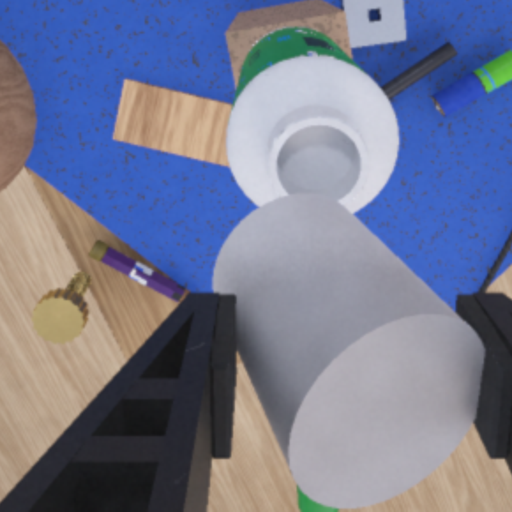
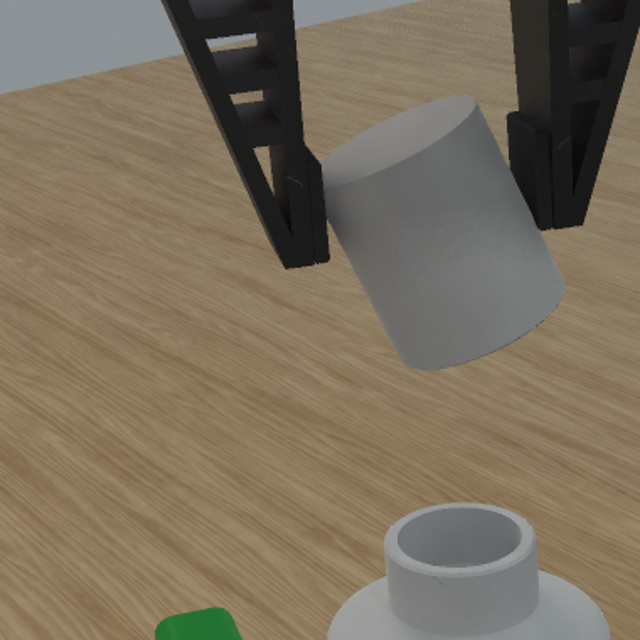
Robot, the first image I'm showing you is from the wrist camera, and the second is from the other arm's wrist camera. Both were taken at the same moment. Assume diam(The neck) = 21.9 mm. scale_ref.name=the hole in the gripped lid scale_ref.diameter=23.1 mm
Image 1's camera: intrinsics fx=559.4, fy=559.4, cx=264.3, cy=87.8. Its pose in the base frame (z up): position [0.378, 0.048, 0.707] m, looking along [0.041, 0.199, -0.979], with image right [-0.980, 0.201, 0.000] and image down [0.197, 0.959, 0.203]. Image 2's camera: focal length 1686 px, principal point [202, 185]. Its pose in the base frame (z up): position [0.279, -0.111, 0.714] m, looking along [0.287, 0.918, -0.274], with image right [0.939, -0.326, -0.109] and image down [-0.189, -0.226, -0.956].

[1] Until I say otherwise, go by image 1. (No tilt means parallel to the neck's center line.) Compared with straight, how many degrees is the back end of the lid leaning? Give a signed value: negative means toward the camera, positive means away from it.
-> +9°
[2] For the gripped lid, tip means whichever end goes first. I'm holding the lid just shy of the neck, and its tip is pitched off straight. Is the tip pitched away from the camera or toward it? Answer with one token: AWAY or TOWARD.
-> TOWARD
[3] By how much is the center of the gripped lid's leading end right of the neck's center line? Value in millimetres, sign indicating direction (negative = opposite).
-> -8
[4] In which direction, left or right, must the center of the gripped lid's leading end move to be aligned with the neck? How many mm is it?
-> 8 mm right
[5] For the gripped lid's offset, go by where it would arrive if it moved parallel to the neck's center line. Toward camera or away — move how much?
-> 5 mm toward the camera.
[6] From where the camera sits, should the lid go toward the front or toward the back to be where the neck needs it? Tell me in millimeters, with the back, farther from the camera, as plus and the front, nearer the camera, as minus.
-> -5 mm
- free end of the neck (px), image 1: [318, 165]
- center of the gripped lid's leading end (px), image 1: [290, 266]
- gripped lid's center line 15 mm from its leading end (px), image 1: [333, 327]
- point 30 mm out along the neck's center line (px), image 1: [336, 230]
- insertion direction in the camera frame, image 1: [0.00, -0.20, 0.98]
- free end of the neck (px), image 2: [459, 536]
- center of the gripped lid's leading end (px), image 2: [482, 321]
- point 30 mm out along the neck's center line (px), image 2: [444, 343]
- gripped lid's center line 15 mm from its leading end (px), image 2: [437, 232]
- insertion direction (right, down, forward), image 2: [0.11, 0.96, 0.27]
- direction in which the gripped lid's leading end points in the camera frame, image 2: [0.46, 0.86, 0.21]
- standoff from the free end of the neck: 30 mm
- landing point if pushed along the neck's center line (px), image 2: [494, 509]
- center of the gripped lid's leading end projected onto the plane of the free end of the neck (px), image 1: [284, 194]
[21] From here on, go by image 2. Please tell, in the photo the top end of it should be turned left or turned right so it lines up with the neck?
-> right
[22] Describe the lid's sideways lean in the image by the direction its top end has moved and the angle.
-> Left, 21°
